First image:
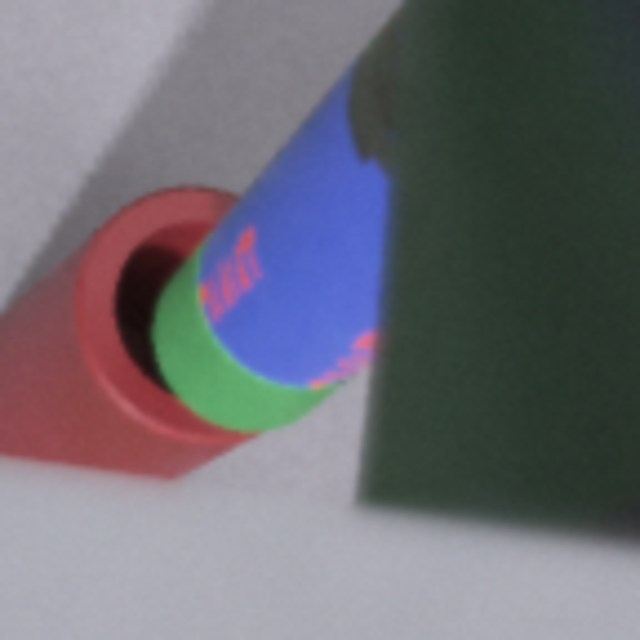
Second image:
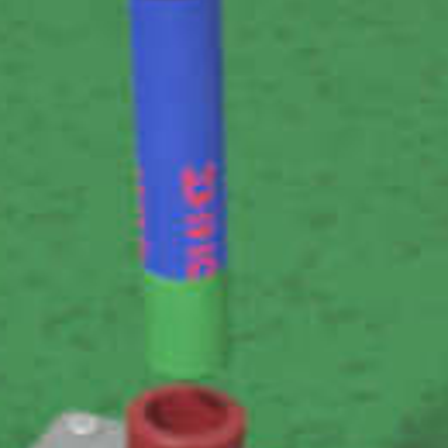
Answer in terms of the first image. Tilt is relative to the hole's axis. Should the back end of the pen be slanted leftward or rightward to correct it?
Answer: It should be slanted rightward.
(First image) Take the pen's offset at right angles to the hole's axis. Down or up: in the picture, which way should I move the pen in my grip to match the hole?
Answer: up
